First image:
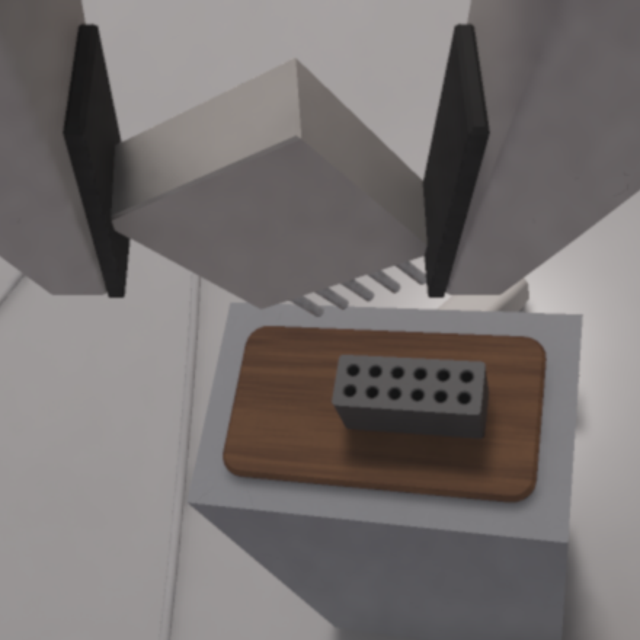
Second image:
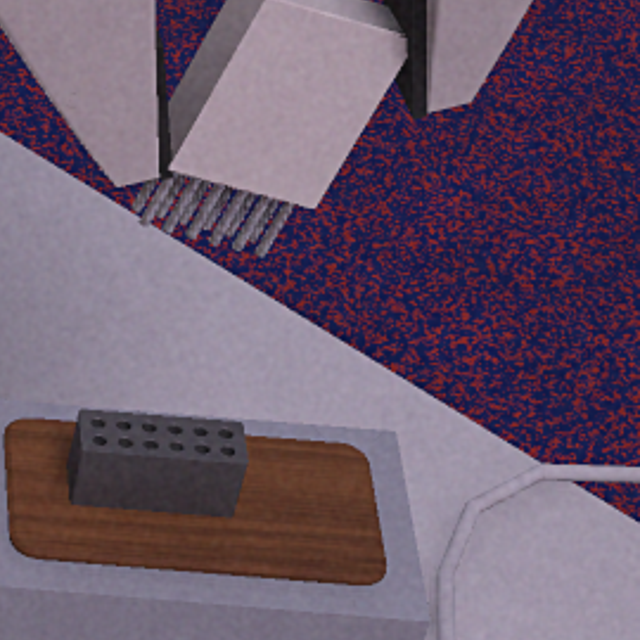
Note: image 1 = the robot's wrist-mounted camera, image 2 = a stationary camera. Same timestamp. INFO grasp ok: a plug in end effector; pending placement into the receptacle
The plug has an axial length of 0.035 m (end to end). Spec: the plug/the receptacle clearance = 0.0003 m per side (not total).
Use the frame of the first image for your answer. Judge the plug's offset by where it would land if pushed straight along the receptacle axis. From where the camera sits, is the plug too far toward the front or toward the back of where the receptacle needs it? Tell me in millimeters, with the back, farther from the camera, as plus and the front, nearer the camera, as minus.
-2 mm

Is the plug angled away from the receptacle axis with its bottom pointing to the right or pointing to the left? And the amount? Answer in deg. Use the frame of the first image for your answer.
Right, 20°

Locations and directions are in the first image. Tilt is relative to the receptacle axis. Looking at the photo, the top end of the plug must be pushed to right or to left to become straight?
right

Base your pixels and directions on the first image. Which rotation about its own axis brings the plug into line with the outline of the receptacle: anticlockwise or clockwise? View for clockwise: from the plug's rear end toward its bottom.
Clockwise

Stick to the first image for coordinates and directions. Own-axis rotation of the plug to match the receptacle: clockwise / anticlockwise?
Clockwise
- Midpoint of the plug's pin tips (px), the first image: (381, 278)
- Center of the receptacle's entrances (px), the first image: (407, 383)
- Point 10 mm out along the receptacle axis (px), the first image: (398, 355)
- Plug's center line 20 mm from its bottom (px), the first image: (288, 212)
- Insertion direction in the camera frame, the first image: [0.26, 0.39, 0.88]
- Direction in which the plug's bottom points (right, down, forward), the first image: [0.56, 0.24, 0.79]
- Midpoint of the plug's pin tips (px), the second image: (197, 231)
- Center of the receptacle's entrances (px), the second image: (162, 436)
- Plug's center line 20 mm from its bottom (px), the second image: (272, 104)
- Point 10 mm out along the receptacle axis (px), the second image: (176, 381)
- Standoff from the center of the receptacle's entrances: 35 mm
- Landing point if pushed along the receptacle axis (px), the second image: (149, 428)
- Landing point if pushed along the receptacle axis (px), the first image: (417, 393)
